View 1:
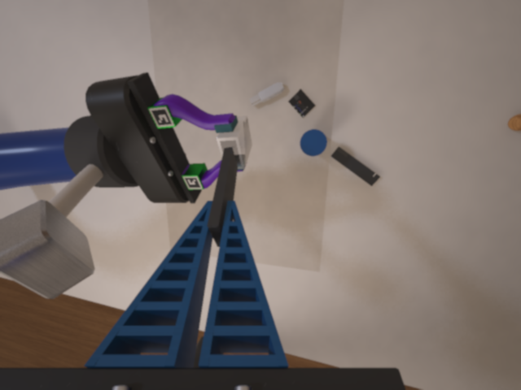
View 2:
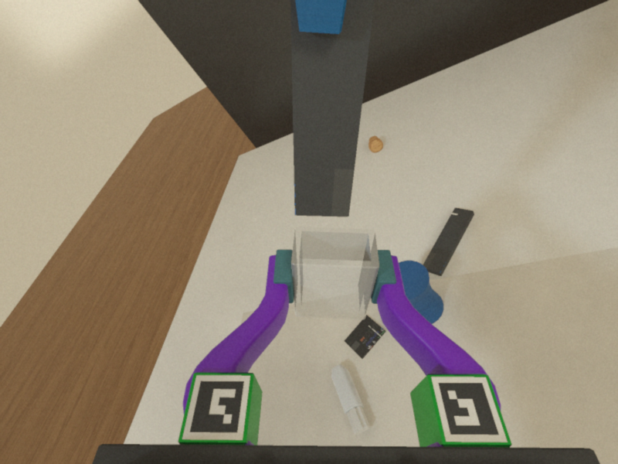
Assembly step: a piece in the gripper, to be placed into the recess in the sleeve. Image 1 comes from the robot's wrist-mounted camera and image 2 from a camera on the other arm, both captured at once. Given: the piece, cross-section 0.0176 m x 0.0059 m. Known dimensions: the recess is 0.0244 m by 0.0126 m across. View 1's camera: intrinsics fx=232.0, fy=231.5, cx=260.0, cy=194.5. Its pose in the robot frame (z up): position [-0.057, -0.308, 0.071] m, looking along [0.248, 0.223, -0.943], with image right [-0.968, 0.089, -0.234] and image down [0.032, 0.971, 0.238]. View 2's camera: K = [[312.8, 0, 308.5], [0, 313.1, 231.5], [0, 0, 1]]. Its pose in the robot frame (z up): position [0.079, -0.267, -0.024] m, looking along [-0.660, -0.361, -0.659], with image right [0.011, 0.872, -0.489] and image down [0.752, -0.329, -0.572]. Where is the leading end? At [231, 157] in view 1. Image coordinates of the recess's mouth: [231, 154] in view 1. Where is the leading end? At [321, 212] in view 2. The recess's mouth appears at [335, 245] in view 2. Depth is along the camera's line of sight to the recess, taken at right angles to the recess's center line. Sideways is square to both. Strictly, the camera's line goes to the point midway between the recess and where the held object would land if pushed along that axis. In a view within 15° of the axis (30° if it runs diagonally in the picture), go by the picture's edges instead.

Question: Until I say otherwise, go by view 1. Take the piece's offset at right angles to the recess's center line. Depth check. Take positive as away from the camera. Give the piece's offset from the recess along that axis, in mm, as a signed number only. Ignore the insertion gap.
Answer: -6.5
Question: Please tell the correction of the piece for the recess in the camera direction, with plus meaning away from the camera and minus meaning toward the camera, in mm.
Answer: +6.5 mm
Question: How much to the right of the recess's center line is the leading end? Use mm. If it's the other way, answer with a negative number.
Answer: 1.0
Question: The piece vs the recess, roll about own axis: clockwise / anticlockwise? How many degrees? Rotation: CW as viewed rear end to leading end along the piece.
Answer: 2° anticlockwise
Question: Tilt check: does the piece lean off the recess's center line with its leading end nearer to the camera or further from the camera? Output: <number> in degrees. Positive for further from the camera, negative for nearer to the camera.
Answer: 4
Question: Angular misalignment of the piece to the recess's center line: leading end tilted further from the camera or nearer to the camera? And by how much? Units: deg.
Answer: 4° further
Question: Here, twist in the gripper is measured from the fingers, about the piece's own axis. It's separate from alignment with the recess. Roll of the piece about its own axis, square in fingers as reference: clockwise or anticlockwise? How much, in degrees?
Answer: 9° anticlockwise
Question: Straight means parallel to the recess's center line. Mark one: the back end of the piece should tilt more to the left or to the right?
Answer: left
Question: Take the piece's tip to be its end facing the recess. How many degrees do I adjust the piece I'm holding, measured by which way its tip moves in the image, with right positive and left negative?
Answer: 7°
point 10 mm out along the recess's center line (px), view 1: [228, 161]
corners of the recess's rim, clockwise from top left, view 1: [219, 141], [235, 140], [241, 166], [226, 167]
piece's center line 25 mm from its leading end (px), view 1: [227, 178]
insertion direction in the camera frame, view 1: [0.14, -0.68, 0.72]
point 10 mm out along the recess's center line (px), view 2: [336, 225]
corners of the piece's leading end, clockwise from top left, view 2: [297, 208], [345, 209], [346, 216], [297, 215]
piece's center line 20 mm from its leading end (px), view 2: [324, 157]
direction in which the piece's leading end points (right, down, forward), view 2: [-0.01, 0.77, 0.64]
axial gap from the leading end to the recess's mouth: 11.8 mm
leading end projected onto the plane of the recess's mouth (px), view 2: [320, 236]
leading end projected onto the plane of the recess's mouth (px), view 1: [234, 148]
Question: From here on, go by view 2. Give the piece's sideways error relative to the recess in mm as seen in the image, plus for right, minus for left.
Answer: -5.3 mm
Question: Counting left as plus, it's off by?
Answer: 5.3 mm
